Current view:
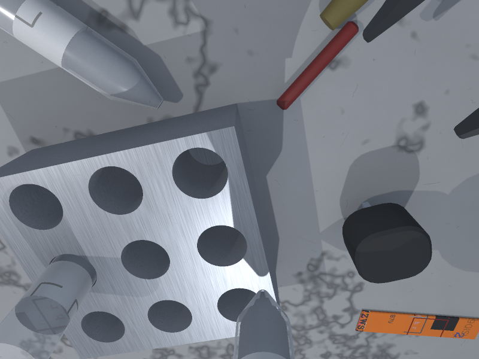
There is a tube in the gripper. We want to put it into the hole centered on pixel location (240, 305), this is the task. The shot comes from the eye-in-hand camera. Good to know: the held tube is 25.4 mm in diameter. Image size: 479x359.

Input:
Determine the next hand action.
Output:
Tilt the tube's tail end 2.2° right and 6.4° away from the camera, pivoting on its leading end. Shift the tube 12.8 mm left and 17.8 mm away from the camera. Then guide it straight in.
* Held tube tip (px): (262, 294)
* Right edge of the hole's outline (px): (262, 305)
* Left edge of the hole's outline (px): (217, 305)
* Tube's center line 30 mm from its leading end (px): (263, 338)
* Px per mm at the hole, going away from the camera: 1.3
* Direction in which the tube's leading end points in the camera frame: [0.06, -0.31, 0.95]
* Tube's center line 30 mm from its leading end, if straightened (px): (266, 344)
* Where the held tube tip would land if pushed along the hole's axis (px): (261, 281)
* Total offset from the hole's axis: 21.9 mm
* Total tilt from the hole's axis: 6.8°
